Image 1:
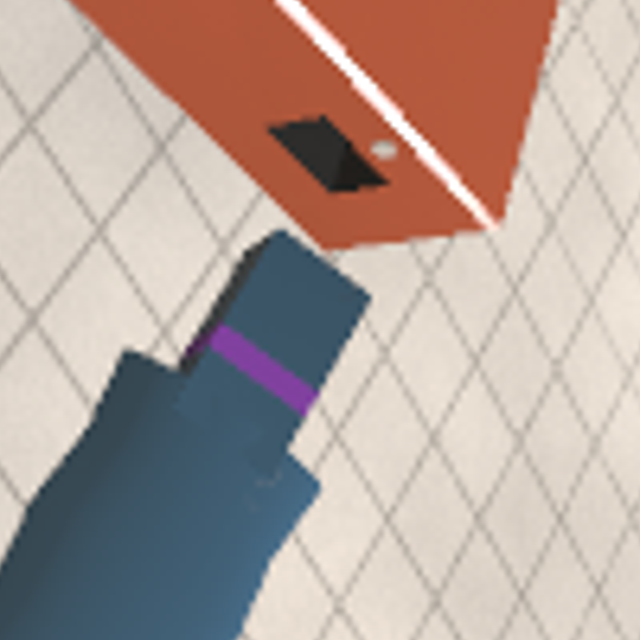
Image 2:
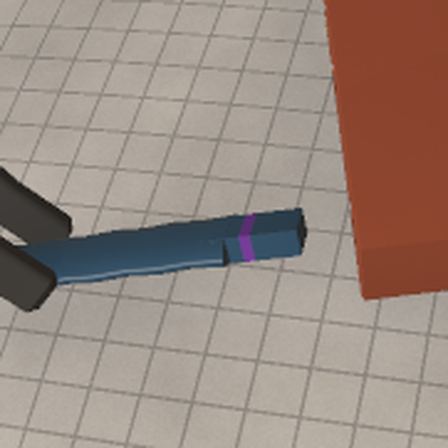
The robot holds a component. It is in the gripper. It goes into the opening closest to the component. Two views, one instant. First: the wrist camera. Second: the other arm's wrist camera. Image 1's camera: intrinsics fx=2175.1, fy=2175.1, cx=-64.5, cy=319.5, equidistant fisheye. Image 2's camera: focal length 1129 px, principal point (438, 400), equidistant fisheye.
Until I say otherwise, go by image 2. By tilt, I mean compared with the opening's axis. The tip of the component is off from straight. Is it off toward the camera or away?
toward

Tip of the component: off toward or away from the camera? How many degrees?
Toward, 10.7°

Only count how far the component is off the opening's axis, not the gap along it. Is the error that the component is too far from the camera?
No

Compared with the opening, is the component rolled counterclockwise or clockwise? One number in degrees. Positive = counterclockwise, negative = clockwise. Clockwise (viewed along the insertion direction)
26.2

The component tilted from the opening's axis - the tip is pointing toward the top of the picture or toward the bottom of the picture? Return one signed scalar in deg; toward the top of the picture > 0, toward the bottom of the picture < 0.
-0.8

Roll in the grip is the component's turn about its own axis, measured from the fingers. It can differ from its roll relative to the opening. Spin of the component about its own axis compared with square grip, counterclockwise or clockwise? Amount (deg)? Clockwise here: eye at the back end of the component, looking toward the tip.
0.4 deg counterclockwise
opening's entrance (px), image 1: (327, 156)
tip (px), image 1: (310, 270)
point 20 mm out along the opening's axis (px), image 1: (265, 348)
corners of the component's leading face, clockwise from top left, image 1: (250, 247), (280, 227), (370, 294), (338, 312)
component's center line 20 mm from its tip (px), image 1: (202, 456)
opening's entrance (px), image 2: (352, 221)
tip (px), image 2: (302, 231)
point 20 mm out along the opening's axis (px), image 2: (263, 233)
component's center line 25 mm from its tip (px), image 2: (195, 244)
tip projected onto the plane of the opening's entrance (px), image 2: (352, 225)
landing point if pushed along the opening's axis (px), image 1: (343, 164)

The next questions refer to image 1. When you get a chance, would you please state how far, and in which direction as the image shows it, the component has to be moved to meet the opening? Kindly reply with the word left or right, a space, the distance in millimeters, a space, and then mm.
left 1.6 mm
